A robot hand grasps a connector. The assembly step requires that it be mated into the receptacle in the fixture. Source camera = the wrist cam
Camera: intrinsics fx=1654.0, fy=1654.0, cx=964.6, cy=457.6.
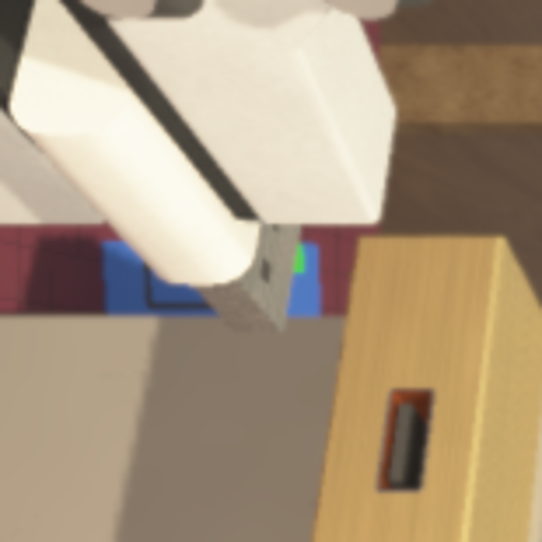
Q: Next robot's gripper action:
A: It's lined up and straight, so push it straight in.
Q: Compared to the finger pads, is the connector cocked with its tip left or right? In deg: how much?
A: 0°
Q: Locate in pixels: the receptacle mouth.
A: (406, 439)
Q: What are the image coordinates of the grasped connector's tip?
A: (269, 274)
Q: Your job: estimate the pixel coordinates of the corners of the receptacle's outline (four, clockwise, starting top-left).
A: (392, 390), (433, 390), (420, 490), (378, 490)
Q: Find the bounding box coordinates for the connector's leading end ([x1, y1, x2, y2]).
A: [234, 217, 303, 333]
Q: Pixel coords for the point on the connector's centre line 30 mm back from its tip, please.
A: (114, 85)
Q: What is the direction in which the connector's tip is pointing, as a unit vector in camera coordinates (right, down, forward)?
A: [0.00, 0.37, 0.93]
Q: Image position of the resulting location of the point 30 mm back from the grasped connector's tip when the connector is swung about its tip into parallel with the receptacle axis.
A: (113, 84)
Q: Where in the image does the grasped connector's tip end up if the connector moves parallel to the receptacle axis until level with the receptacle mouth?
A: (405, 439)
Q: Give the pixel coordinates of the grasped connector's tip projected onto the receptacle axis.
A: (270, 274)
